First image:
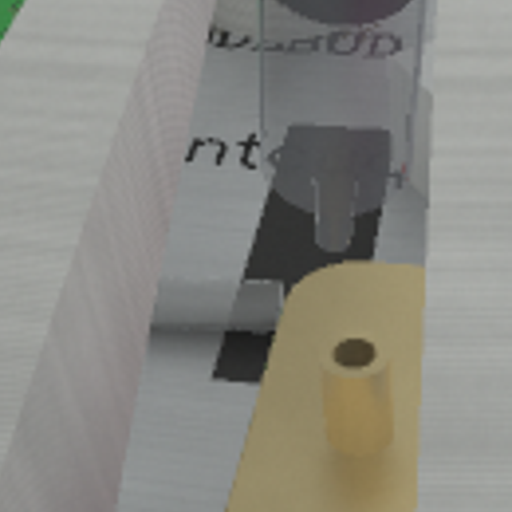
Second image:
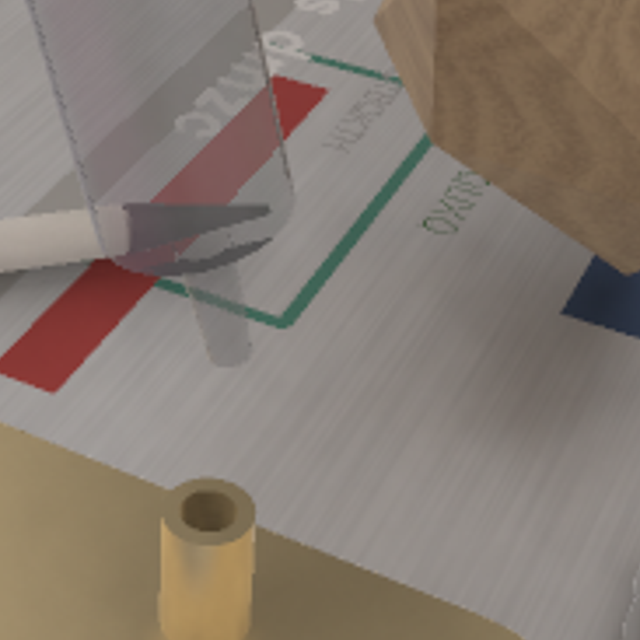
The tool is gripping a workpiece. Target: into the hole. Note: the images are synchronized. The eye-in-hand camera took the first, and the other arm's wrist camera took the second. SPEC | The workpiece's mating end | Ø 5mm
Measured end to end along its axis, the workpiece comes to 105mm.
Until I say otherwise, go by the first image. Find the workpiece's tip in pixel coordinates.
(333, 239)
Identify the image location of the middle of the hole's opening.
(354, 353)
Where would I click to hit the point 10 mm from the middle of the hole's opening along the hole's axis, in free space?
(350, 297)
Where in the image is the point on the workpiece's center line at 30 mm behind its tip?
(339, 67)
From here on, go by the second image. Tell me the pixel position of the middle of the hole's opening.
(208, 511)
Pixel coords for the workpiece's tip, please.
(230, 352)
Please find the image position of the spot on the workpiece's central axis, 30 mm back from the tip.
(156, 61)
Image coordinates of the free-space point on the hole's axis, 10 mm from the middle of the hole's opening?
(211, 433)
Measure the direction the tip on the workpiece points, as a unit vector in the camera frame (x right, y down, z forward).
[0.22, 0.78, 0.59]
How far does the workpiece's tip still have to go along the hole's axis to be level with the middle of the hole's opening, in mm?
19 mm
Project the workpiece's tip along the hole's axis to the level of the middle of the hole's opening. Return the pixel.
(224, 503)
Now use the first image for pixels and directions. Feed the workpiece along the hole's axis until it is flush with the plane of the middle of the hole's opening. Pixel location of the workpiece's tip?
(341, 347)
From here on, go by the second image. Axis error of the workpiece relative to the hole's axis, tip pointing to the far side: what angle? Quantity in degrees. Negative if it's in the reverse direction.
0.0
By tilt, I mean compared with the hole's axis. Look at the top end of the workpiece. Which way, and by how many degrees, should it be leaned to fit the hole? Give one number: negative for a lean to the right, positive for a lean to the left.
-13.1°
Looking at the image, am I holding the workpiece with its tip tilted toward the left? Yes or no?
No
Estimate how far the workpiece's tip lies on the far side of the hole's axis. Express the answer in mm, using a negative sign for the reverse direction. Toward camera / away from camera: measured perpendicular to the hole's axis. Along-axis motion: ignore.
1
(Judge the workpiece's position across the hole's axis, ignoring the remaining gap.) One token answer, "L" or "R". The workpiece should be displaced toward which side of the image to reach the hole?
L
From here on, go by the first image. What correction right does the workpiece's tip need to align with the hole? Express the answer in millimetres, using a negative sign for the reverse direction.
2
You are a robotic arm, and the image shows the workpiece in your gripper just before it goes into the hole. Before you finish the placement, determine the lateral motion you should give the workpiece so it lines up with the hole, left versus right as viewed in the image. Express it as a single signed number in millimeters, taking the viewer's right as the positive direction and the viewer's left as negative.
+2 mm
